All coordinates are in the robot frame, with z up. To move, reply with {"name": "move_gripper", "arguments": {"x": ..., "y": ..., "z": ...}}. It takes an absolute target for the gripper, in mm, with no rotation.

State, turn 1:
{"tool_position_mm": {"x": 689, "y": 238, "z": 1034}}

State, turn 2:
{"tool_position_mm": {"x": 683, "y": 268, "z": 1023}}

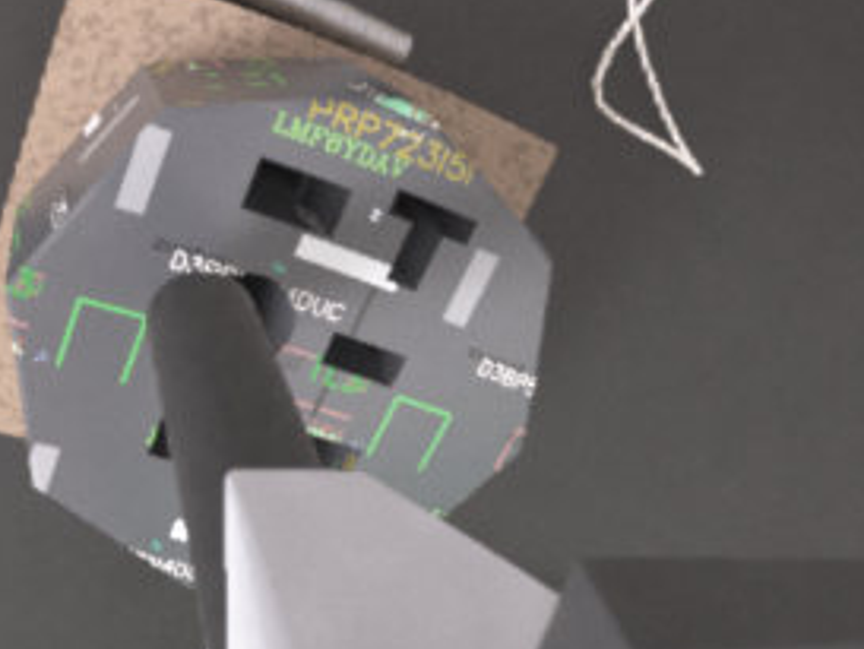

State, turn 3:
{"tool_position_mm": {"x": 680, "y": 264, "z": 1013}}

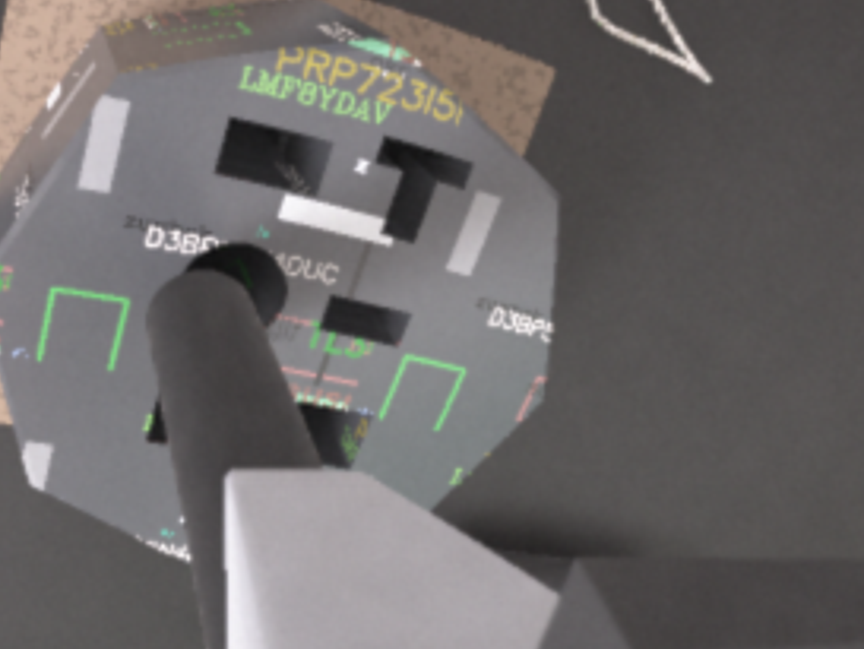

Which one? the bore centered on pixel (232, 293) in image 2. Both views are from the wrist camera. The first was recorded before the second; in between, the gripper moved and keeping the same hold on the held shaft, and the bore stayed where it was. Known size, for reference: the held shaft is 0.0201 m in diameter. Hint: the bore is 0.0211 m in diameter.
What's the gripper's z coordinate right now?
1013
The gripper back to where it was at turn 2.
{"name": "move_gripper", "arguments": {"x": 683, "y": 268, "z": 1023}}
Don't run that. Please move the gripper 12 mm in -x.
{"name": "move_gripper", "arguments": {"x": 668, "y": 264, "z": 1013}}
